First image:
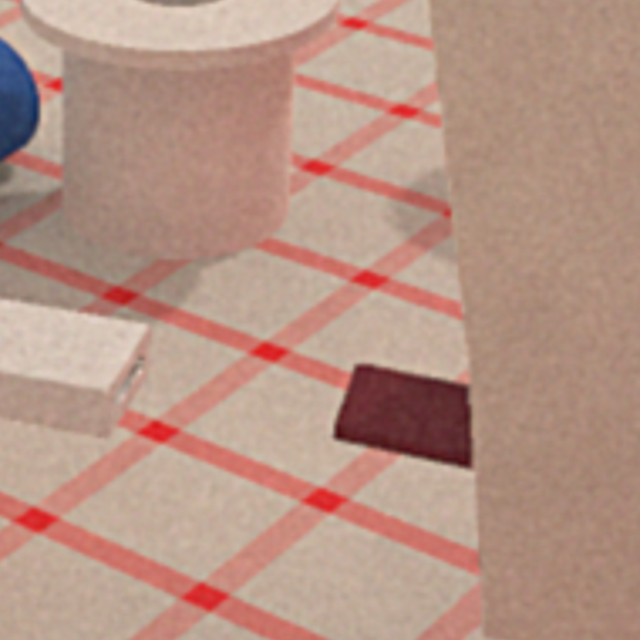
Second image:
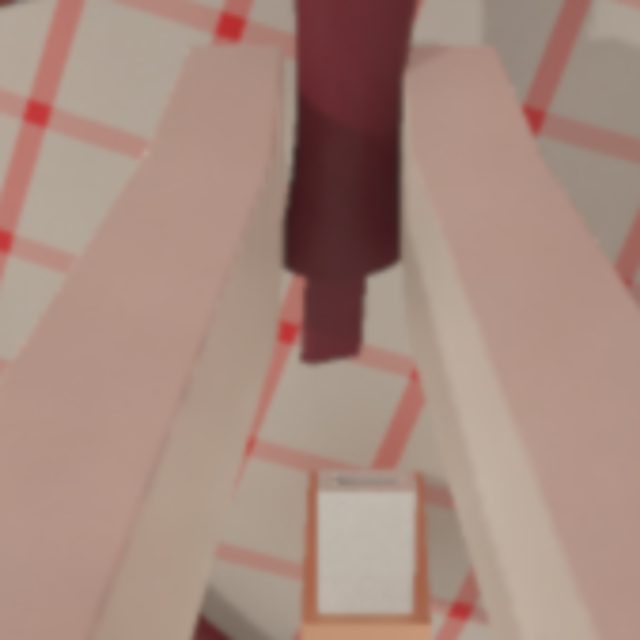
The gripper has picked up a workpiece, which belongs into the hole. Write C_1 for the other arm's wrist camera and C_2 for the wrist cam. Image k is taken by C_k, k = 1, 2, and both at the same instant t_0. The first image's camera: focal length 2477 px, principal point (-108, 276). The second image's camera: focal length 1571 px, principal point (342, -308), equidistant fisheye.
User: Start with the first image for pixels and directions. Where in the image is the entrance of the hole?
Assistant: (129, 381)
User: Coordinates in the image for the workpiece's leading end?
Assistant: (345, 397)
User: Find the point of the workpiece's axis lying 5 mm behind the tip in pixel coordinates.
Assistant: (413, 411)
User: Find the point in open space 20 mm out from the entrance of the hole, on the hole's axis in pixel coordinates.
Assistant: (402, 430)
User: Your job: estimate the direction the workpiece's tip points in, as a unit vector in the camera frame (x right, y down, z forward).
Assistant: [-0.89, -0.18, 0.41]
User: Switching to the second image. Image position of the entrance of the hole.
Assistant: (367, 480)
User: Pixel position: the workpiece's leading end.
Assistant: (332, 359)
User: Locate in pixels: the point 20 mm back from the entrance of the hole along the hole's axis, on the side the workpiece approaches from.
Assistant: (368, 319)
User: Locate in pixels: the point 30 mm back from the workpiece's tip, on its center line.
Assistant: (351, 86)
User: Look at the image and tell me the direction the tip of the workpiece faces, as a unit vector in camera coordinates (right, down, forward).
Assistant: [-0.06, 0.99, 0.13]
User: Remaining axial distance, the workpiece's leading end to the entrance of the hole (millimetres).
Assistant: 15 mm
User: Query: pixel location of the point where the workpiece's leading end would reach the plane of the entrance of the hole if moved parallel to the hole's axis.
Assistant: (333, 478)
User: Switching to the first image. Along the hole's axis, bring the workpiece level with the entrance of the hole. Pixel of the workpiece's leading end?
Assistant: (144, 361)
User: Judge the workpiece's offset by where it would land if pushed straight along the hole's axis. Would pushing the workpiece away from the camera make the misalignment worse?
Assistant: Yes
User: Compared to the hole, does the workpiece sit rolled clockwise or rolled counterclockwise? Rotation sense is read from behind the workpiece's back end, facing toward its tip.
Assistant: counterclockwise
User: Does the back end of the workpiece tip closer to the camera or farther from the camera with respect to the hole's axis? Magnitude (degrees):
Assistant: closer, 3°
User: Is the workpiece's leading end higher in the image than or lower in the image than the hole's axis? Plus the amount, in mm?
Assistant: higher, 2 mm
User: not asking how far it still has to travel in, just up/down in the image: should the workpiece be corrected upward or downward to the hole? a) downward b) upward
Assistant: a
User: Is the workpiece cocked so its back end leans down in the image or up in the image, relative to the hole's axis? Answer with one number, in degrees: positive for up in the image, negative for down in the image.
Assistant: -2
